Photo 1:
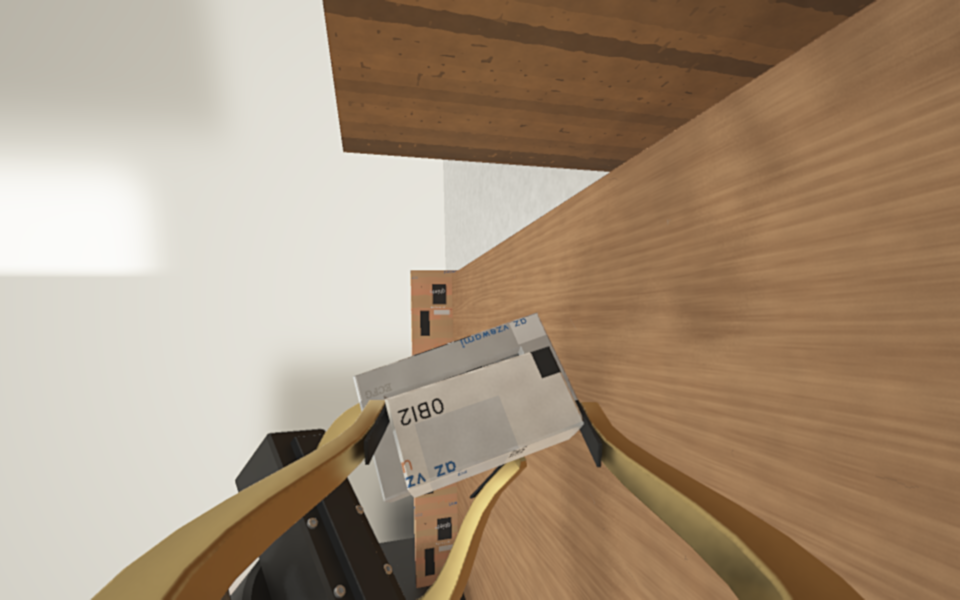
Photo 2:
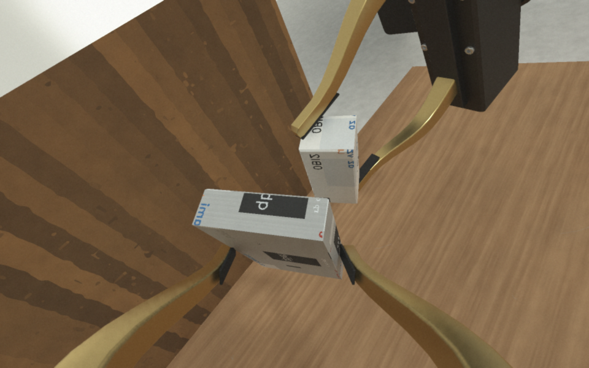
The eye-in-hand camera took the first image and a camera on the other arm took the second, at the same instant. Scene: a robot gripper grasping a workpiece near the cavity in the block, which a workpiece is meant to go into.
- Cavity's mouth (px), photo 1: (467, 408)
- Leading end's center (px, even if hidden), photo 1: (481, 429)
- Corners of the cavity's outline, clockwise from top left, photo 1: (389, 397), (518, 351), (547, 418), (410, 472)
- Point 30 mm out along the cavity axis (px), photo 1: (465, 389)
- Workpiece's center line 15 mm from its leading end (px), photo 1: (483, 417)
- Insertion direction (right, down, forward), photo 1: [0.00, 0.45, 0.90]
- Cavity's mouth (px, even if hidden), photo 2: (296, 227)
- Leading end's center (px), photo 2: (331, 181)
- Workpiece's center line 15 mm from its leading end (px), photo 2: (334, 158)
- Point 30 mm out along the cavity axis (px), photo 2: (306, 176)
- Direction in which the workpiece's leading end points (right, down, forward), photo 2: [-0.17, 0.85, -0.49]
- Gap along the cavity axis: 28.5 mm
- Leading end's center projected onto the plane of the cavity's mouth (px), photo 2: (324, 230)
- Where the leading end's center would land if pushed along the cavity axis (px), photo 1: (481, 441)

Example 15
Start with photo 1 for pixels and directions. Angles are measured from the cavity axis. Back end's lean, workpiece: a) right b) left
a

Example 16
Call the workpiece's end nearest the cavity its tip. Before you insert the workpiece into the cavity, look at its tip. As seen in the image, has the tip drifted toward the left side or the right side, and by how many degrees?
The left side, 3 degrees

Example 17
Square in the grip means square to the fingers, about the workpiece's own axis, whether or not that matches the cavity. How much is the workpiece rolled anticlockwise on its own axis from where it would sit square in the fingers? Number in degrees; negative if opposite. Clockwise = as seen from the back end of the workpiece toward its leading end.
21

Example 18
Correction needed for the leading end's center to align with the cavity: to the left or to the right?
Left

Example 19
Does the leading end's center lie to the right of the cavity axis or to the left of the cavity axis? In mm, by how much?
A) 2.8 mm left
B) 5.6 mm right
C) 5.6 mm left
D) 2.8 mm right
B

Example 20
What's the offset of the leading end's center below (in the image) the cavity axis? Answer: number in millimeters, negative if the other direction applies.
13.2

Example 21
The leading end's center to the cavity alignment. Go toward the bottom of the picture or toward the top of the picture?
Up

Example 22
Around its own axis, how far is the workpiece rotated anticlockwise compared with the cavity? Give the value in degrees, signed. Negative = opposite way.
-1

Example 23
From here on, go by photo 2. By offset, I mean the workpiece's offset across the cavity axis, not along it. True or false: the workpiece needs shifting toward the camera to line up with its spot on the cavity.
False
